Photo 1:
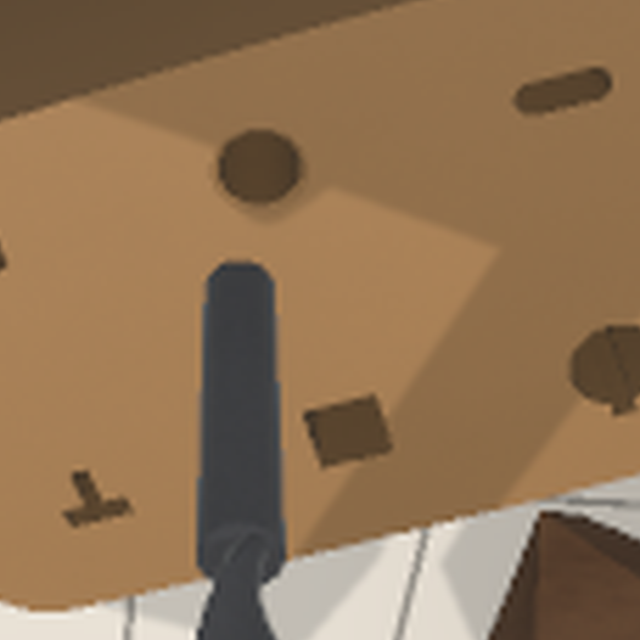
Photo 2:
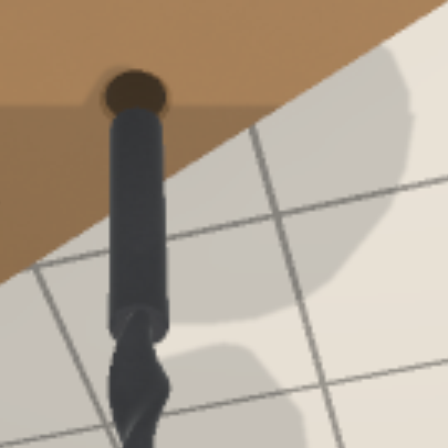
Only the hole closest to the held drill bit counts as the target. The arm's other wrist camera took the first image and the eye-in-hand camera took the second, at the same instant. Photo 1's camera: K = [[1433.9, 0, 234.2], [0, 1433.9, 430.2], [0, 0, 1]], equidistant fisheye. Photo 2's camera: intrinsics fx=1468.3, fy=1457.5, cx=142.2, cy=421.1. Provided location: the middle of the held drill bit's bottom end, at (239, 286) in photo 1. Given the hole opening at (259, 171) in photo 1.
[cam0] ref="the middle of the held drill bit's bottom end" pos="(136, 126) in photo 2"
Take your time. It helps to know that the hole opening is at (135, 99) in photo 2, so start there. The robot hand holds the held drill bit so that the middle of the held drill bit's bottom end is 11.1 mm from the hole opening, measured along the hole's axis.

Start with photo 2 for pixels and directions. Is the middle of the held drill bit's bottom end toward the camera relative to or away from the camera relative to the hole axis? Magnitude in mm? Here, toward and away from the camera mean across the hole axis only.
4.5 mm toward
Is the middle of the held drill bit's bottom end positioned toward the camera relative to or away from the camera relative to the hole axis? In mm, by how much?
4.5 mm toward
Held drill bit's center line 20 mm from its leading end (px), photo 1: (240, 449)
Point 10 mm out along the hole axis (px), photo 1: (263, 233)
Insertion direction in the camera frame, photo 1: [-0.01, -0.62, 0.78]
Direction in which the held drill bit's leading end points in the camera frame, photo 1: [0.00, -0.62, 0.79]
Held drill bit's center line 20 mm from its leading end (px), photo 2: (137, 251)
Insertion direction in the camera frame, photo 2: [0.00, -0.74, 0.68]
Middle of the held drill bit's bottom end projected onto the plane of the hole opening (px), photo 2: (136, 65)
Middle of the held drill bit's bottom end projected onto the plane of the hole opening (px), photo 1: (237, 215)
